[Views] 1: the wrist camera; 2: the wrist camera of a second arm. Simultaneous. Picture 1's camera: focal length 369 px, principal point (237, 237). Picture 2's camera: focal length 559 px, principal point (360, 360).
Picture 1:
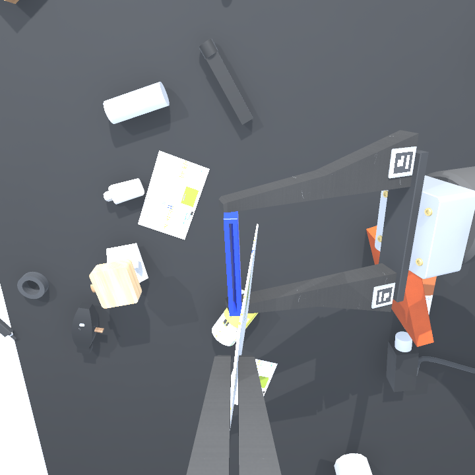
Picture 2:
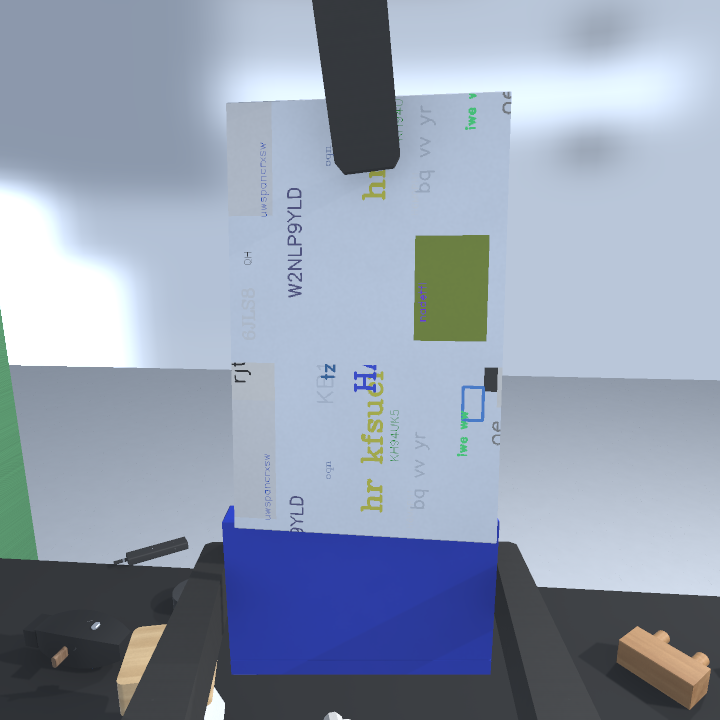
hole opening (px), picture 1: (233, 270)
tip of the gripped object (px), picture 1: (252, 269)
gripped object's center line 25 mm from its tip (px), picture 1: (248, 295)
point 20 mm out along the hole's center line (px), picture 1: (232, 290)
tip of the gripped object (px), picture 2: (361, 535)
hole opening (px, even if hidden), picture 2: (360, 512)
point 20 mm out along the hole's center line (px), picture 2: (360, 427)
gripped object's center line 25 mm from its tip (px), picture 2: (362, 415)
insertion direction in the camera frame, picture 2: [0.00, 0.97, 0.23]
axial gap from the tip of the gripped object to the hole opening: 0.4 mm
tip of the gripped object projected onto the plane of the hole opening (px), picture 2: (361, 536)
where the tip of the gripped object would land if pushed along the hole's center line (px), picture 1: (252, 269)

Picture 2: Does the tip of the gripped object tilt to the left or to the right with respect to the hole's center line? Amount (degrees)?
0°

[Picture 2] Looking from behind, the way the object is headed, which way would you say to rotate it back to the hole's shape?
Counterclockwise.

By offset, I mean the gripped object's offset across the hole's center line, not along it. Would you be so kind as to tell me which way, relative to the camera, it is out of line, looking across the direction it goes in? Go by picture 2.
Toward the camera

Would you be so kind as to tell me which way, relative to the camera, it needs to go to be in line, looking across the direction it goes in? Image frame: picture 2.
Away from the camera

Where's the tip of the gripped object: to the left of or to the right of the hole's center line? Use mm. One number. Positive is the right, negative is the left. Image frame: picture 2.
+0.3

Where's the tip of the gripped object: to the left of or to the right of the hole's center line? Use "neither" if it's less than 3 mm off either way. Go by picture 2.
neither

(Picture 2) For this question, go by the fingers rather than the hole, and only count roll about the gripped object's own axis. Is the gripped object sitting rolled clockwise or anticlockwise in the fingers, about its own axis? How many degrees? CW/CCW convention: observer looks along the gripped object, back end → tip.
clockwise, 5°

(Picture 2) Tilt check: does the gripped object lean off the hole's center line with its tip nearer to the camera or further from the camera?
nearer

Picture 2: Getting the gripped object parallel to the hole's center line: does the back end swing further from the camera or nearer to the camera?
nearer
